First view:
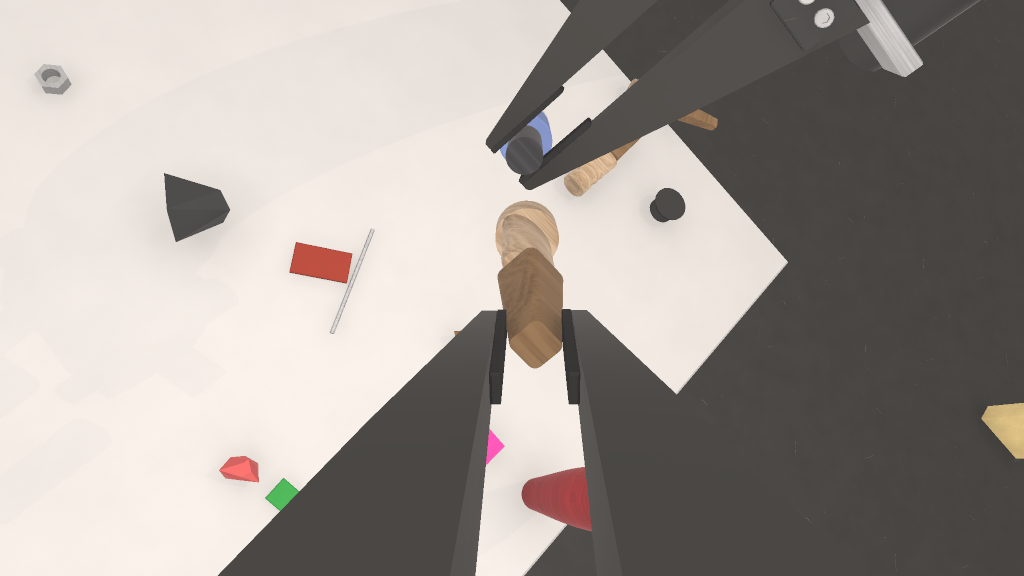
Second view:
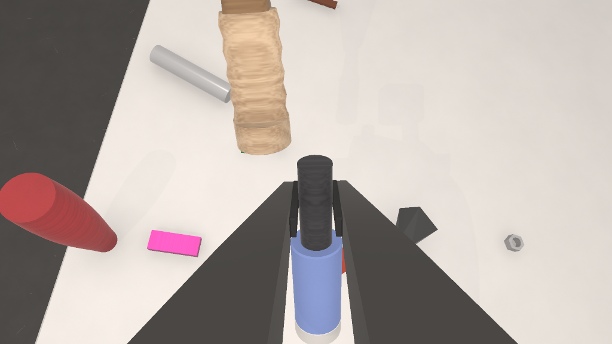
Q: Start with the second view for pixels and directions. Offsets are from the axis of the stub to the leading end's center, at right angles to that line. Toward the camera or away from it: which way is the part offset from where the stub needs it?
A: Away
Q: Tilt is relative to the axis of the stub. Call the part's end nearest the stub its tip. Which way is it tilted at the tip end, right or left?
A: right
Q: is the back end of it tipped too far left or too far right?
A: left
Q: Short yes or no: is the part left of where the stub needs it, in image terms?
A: Yes
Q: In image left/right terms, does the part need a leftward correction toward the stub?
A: No
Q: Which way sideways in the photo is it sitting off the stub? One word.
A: left
